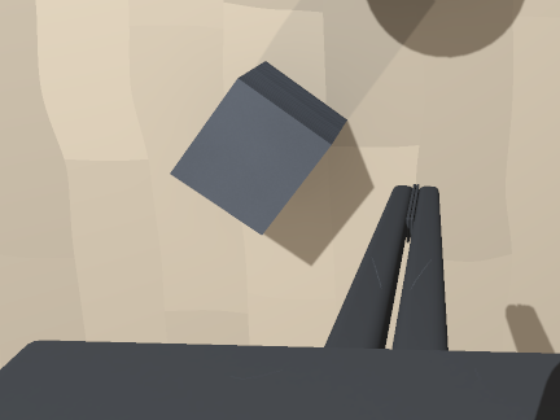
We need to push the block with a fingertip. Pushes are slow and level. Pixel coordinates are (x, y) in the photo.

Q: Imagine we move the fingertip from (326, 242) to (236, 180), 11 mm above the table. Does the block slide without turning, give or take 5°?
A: No
